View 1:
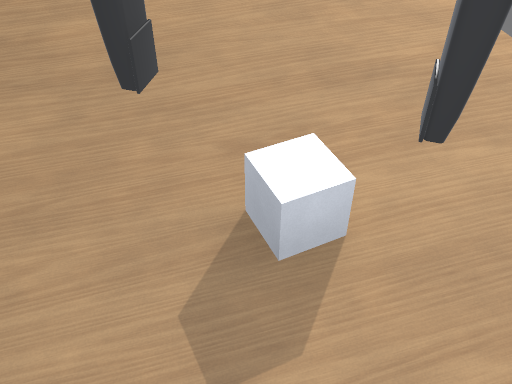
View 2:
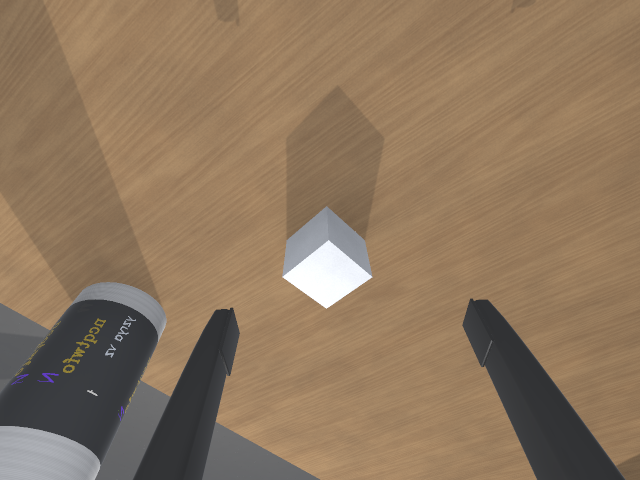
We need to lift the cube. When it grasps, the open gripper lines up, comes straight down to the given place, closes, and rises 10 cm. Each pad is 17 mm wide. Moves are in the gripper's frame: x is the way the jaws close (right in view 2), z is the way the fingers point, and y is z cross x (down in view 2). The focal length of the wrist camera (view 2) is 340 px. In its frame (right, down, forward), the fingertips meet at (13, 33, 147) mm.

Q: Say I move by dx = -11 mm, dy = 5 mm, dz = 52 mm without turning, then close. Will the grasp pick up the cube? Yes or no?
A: Yes
